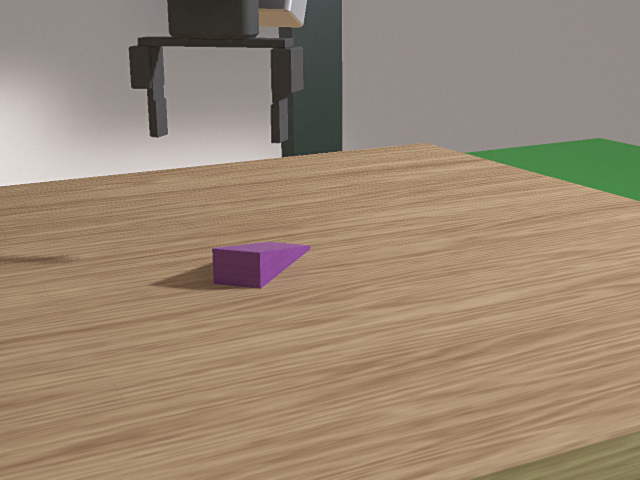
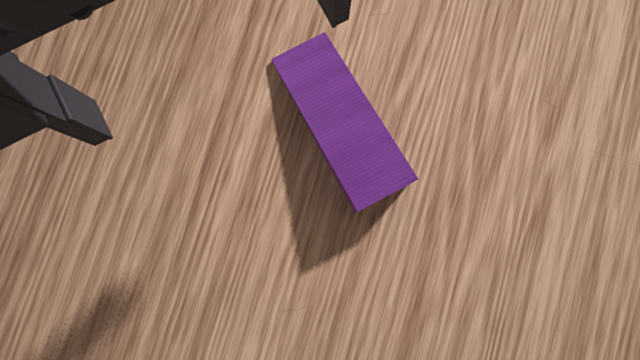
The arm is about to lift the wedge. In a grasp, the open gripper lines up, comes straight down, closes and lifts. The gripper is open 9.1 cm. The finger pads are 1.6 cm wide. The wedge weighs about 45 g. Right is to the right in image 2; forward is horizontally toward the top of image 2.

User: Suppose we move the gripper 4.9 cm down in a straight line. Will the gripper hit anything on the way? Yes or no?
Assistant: No
